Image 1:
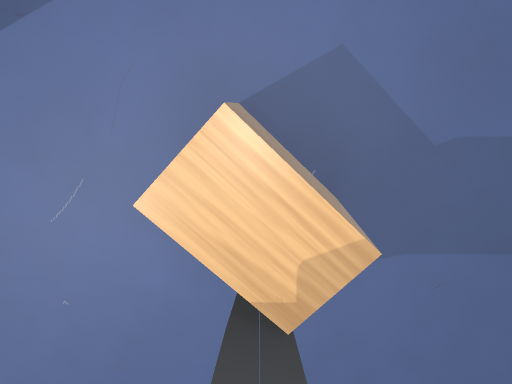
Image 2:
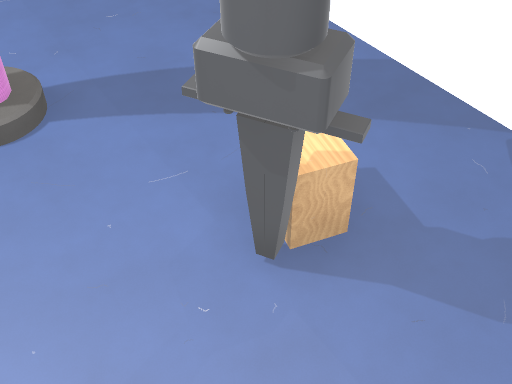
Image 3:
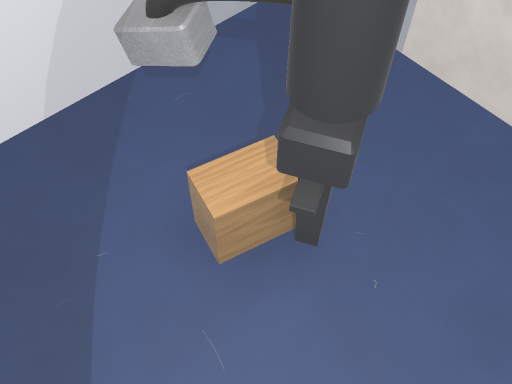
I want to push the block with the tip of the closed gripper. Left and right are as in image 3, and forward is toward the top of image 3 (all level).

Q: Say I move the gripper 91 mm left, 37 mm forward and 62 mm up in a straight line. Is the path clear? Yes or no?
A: No
